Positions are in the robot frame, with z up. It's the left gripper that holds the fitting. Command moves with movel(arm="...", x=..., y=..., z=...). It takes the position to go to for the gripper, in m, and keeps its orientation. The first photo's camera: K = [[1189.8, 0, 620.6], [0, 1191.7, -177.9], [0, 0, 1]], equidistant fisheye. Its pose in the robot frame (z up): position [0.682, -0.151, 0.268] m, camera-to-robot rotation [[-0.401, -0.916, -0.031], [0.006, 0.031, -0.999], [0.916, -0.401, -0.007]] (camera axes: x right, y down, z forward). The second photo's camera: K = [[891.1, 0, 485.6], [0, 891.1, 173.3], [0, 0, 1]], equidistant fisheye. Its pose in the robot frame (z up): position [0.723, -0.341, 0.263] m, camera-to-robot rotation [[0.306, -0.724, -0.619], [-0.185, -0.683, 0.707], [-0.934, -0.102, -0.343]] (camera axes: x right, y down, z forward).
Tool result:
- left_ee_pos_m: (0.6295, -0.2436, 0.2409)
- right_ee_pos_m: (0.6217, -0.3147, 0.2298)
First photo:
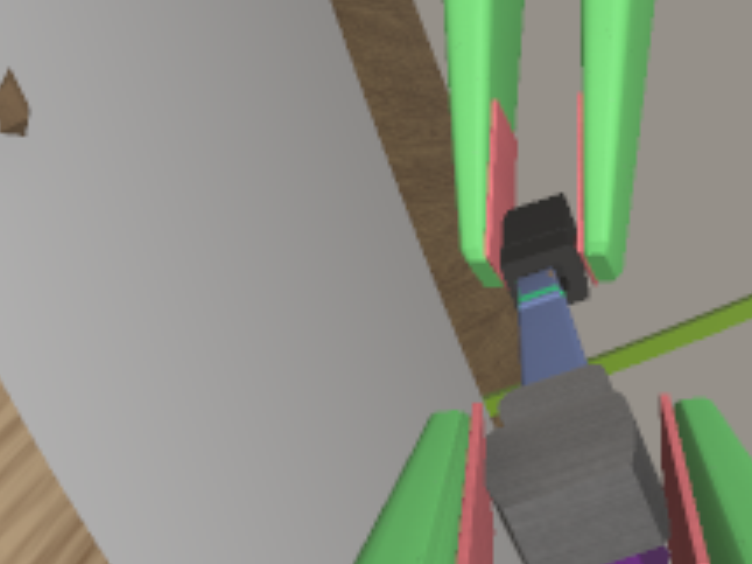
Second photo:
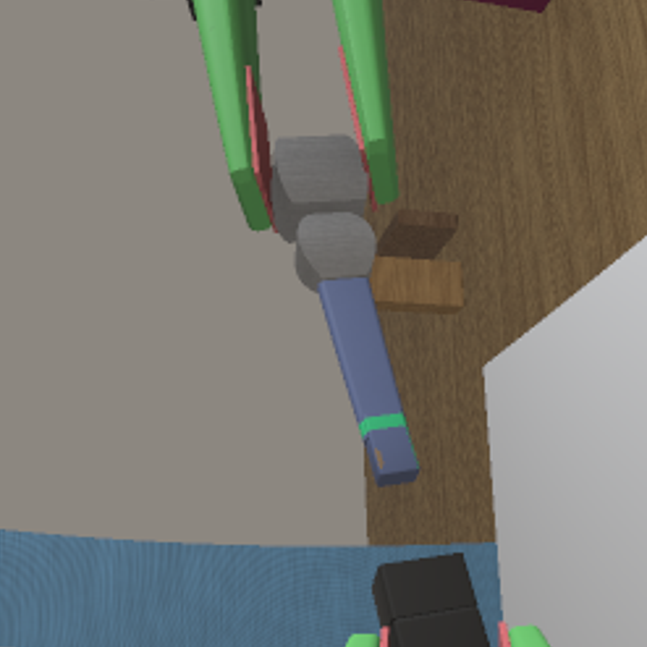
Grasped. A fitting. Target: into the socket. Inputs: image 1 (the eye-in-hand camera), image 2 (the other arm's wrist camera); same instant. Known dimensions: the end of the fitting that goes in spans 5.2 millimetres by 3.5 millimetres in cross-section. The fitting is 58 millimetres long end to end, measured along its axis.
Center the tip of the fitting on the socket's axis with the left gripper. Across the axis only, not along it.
movel(arm="left", x=0.6254, y=-0.2435, z=0.2402)

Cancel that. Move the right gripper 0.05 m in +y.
movel(arm="right", x=0.6217, y=-0.2647, z=0.2298)
